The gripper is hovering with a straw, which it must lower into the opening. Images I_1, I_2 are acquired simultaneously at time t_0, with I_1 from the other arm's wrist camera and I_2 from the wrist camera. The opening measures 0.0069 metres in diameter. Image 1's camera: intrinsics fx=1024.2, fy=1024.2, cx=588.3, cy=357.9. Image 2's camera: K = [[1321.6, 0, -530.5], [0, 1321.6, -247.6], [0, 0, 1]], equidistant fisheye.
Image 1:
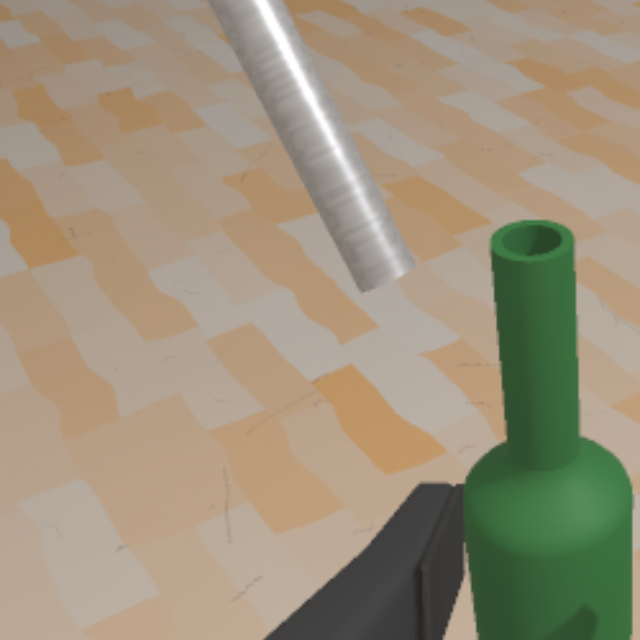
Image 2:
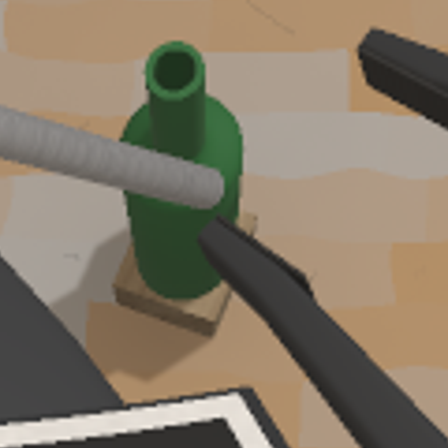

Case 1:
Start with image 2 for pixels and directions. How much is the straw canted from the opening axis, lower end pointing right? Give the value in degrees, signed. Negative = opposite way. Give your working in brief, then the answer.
Lower end at (206, 188)
30 mm back along its center line: (93, 158)
If it were straight, that would be at (206, 118)
The difference has a component of 115.1 px left
At about 7.8 px/mm, that's 115.1 / 7.8 = 14.8 mm
Its tail end leans asin(14.8 / 30) = 30° that way, so its lower end points right
=> +30
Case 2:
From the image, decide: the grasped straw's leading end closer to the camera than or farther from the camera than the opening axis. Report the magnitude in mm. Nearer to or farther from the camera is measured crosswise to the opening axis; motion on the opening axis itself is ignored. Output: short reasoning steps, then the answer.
Image 2: lower end at (206, 188), opening at (174, 70)
Image 1: lower end at (388, 278), opening at (532, 240)
Let g be the gap along the axis, d the offset away from image 2's camera, and s the offset to the right in image 2
s ≈ 4.1 mm
In image 2 it looks -17.5 mm out along the axis: 0.37 g + 0.93 d - 0.02 s = -17.5
In image 1 it looks -3.0 mm out along the axis: 0.87 g + 0.31 d - 0.39 s = -3.0
Solving: g = 5.9 mm, d = -21.1 mm
=> closer, 21.1 mm
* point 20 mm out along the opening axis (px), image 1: (522, 68)
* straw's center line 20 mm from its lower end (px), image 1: (287, 82)
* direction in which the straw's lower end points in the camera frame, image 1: [0.41, 0.87, 0.26]
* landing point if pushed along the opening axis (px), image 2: (206, 200)
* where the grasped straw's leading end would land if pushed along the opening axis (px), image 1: (396, 328)
